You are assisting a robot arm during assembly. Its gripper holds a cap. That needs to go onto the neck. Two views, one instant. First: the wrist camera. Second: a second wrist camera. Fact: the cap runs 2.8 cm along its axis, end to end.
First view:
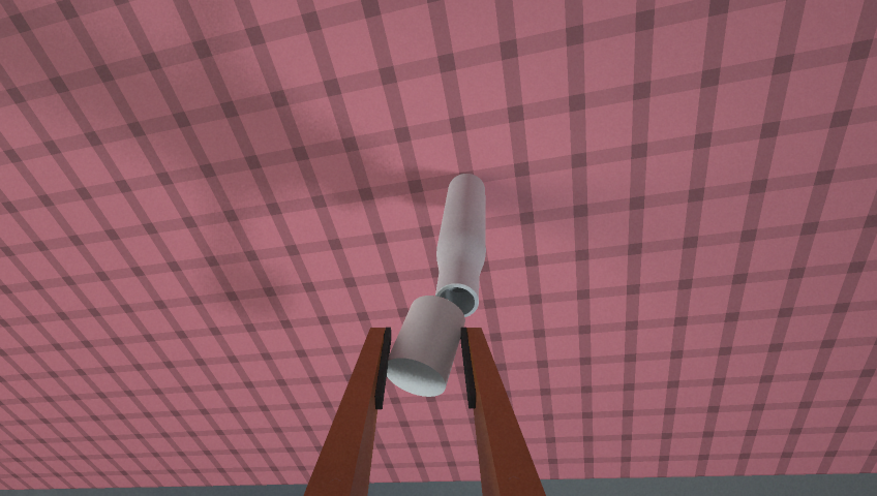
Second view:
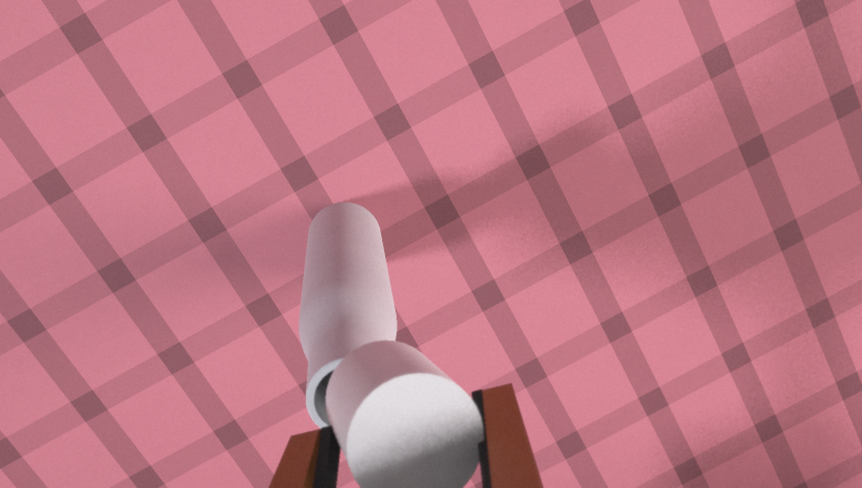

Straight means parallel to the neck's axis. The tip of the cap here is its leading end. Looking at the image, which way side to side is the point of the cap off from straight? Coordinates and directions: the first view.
Right
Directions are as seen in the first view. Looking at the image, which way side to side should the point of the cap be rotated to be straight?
Left
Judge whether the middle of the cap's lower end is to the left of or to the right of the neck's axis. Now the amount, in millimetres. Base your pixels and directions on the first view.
Left, 7 mm
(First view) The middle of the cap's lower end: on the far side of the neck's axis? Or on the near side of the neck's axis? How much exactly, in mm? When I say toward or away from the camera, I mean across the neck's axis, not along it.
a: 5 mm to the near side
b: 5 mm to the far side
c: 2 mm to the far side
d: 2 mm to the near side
c
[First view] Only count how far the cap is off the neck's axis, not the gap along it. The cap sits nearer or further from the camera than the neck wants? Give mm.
Further, 2 mm.
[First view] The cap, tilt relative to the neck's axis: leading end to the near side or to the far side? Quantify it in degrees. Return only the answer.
Near side, 11°
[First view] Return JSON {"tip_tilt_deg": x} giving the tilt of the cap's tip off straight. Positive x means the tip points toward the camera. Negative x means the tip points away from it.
{"tip_tilt_deg": 11}
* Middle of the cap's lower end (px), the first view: [437, 314]
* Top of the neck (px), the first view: [456, 301]
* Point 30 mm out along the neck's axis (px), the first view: [451, 358]
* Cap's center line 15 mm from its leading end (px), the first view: [426, 346]
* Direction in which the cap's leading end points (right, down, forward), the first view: [0.28, -0.63, 0.72]
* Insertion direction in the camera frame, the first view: [0.09, -0.51, 0.85]
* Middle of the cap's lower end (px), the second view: [383, 397]
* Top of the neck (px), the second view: [350, 399]
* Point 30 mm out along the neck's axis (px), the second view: [354, 486]
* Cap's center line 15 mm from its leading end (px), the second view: [399, 419]
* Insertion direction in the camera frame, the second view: [-0.11, -0.29, 0.95]
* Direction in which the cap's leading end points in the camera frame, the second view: [-0.24, -0.07, 0.97]
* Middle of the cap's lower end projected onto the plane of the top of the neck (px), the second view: [381, 381]
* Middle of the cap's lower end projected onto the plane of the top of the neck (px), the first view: [439, 304]
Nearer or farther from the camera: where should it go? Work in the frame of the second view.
farther
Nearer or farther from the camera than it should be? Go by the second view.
nearer
